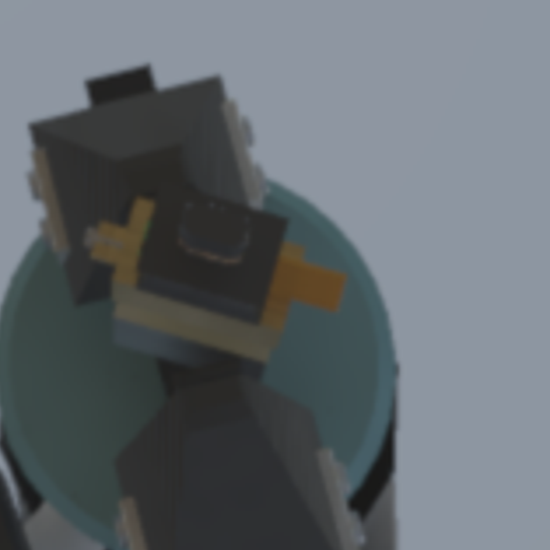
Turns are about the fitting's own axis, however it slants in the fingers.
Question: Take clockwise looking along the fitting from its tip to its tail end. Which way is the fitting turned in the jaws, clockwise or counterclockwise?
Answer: Clockwise
